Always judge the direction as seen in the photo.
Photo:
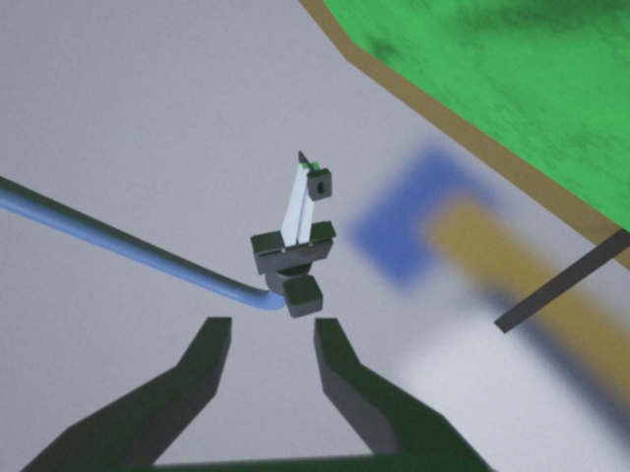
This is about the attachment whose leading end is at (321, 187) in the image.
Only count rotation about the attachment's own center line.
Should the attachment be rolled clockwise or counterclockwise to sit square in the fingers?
clockwise
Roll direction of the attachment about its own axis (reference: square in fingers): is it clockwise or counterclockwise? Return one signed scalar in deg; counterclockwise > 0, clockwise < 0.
7
